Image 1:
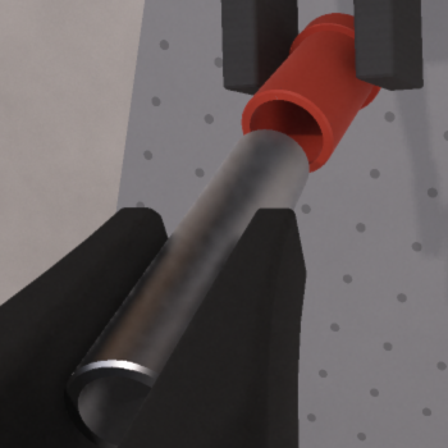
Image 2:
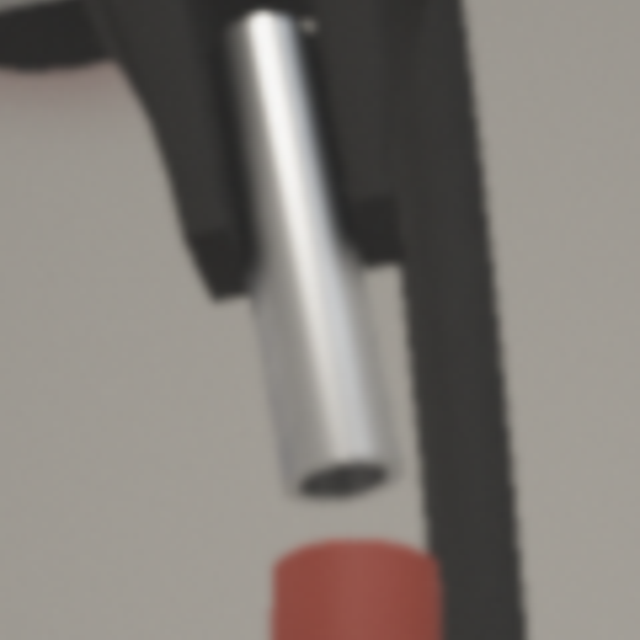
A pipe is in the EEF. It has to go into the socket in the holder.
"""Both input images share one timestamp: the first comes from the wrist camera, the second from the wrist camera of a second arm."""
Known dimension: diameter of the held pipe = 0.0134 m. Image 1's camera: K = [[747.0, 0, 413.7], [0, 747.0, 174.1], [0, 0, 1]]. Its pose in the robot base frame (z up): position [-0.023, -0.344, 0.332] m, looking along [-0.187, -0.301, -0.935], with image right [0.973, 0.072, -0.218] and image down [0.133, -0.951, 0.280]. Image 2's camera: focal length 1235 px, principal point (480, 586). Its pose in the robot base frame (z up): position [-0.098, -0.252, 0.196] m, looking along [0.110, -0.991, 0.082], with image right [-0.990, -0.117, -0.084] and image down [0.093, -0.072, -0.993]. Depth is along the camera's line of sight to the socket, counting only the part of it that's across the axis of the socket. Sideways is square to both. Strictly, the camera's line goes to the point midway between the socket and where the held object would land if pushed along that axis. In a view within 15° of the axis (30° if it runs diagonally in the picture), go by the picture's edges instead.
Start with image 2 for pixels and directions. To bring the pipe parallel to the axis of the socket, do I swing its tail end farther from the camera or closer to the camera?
farther
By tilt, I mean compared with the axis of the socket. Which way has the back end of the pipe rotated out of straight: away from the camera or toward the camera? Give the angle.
Toward the camera, 4°
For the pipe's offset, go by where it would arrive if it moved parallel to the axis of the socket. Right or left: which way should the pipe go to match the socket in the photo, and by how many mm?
Right, 1 mm
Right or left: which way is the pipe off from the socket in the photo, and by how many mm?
Left, 1 mm
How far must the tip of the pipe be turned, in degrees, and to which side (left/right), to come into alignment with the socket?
9 degrees, left
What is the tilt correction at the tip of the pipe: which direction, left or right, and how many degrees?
Left, 9°
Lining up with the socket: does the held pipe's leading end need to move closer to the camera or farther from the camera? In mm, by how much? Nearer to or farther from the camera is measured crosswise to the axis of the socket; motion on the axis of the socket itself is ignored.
0 mm
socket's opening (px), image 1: (286, 134)
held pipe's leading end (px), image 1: (269, 166)
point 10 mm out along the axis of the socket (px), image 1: (264, 163)
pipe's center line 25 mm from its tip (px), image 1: (223, 246)
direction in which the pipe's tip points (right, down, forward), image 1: [0.09, -0.46, 0.88]
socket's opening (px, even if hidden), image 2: (355, 568)
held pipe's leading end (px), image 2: (343, 481)
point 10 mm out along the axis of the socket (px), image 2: (354, 483)
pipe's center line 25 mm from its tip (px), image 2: (306, 280)
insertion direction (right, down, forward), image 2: [0.05, 0.93, -0.36]
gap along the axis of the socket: 10 mm
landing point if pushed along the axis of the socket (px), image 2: (344, 570)
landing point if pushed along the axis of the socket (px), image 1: (292, 135)
